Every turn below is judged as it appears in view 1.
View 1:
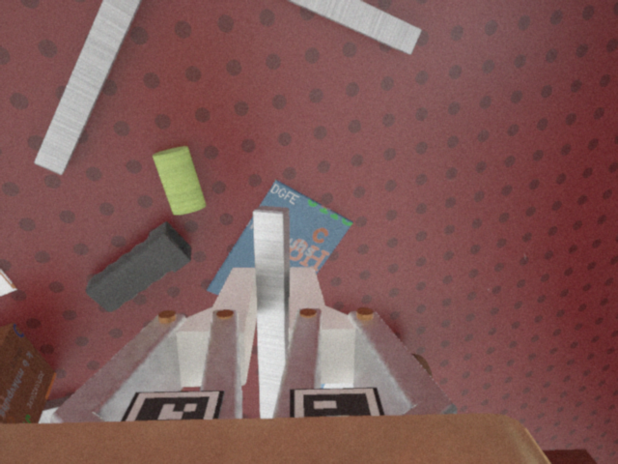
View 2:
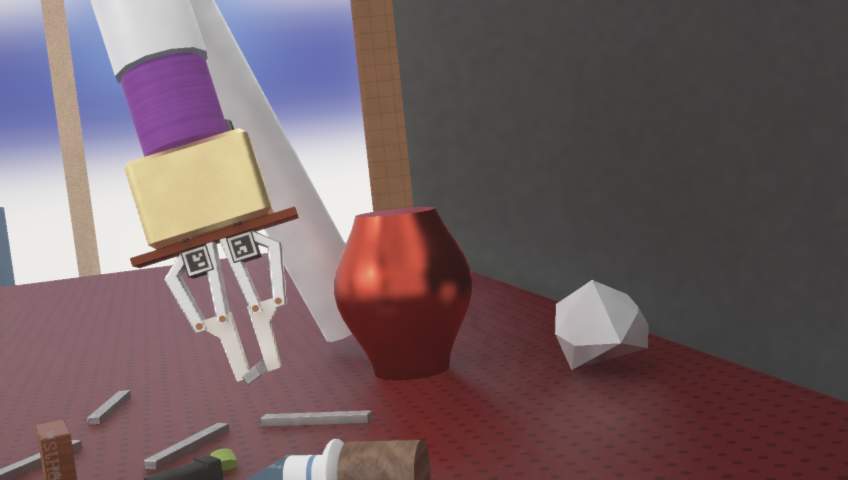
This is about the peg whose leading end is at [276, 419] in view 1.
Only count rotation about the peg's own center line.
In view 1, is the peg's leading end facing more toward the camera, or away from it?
Away
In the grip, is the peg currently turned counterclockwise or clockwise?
Clockwise
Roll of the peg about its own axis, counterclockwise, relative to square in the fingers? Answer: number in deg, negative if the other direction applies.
-18
